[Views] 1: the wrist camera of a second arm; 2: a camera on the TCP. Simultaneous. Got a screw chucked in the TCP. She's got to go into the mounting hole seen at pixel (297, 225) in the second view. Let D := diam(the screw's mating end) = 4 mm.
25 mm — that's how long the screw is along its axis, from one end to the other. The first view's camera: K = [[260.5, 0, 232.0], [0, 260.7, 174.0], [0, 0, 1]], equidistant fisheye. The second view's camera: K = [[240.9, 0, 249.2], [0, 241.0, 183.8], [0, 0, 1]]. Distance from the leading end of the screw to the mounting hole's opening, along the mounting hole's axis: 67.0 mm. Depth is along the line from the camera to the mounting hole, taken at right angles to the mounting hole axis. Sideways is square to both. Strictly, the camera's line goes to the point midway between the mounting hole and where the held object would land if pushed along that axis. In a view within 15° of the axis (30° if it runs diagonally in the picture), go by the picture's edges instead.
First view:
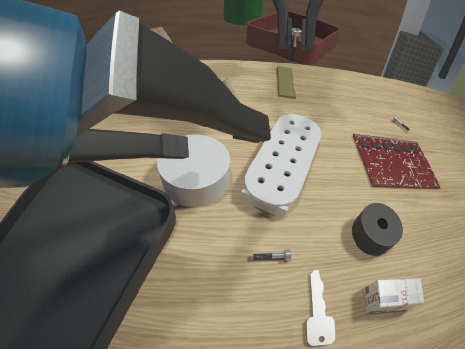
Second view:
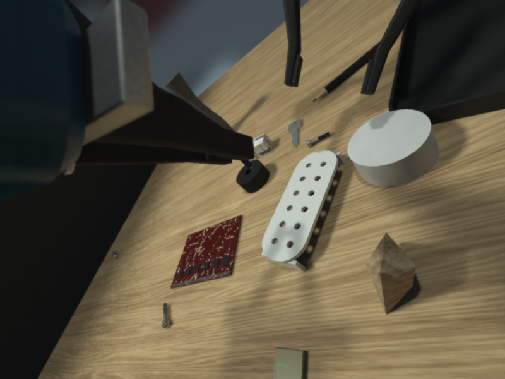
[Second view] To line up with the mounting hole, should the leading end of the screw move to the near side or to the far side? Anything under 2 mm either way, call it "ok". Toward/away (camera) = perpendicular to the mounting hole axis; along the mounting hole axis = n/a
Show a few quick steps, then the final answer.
The second view: leading end at (250, 166), mounting hole at (297, 225)
The first view: leading end at (291, 61), mounting hole at (287, 131)
Let g be the gap along the axis, d the offset away from the second view's camera, and s the offset downward in the second view
s ≈ -6.4 mm
In the second view it looks 42.8 mm out along the axis: 0.7 g + 0.71 d + 0.02 s = 42.8
In the first view it looks 50.7 mm out along the axis: 0.77 g - 0.39 d + 0.5 s = 50.7
Solving: g = 67.1 mm, d = -5.7 mm
=> Far side

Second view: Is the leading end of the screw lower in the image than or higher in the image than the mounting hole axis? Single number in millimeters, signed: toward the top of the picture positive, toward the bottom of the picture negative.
+6.4
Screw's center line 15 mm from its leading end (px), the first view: (294, 42)
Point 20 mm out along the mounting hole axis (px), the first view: (291, 113)
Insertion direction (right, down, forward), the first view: [-0.04, 0.63, 0.78]
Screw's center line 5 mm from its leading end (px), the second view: (245, 161)
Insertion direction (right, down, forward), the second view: [0.63, 0.59, 0.51]
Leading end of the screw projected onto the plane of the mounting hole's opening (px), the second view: (307, 223)
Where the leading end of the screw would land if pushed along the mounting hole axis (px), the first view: (277, 130)
